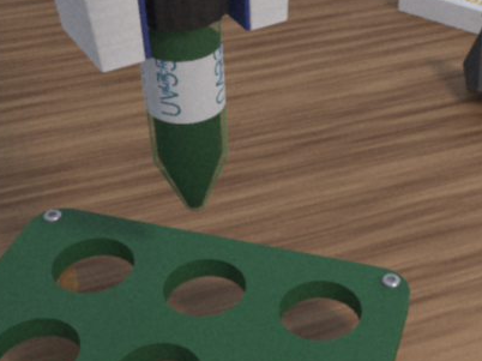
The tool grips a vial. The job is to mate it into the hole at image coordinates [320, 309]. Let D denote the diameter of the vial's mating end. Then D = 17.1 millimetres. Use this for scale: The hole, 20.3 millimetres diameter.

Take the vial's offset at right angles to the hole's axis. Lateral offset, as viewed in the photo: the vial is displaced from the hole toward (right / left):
Left
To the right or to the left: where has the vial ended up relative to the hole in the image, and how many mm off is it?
To the left, 28.8 mm
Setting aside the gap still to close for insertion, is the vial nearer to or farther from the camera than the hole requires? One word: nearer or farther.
farther
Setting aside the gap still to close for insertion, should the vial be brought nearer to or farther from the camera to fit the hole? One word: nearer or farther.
nearer
